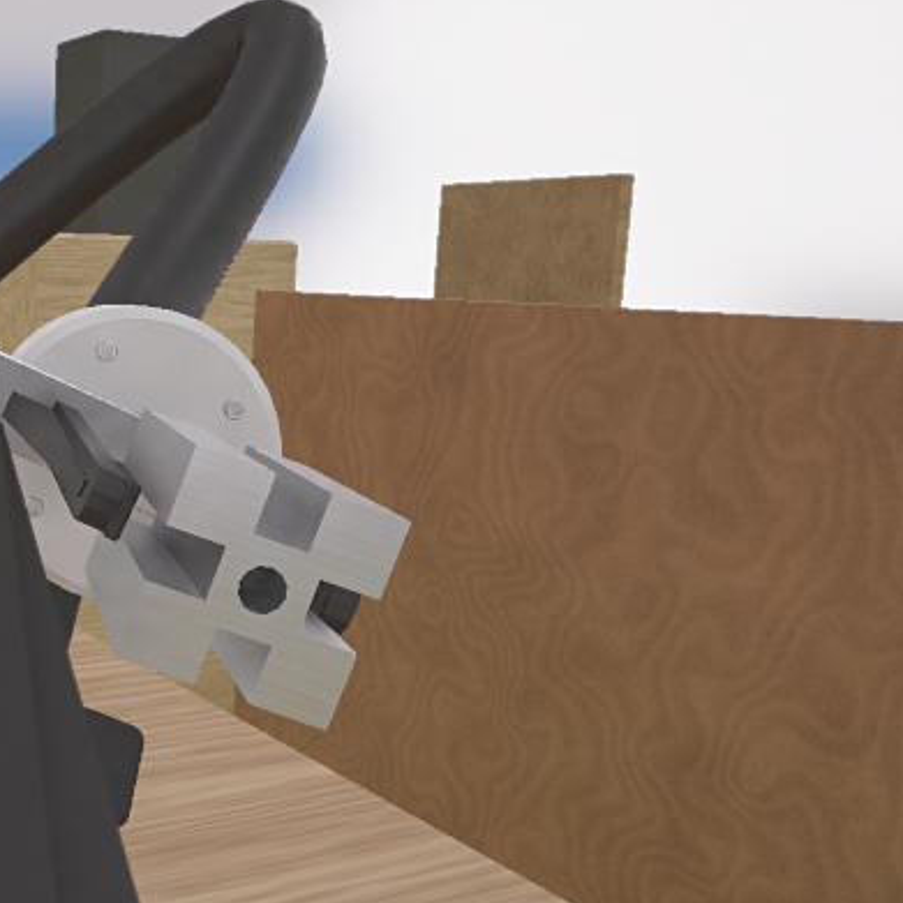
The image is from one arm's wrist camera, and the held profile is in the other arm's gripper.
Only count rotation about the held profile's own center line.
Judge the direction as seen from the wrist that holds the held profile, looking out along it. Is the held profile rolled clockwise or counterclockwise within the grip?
clockwise
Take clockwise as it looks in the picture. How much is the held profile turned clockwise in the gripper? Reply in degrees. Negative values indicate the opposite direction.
-5
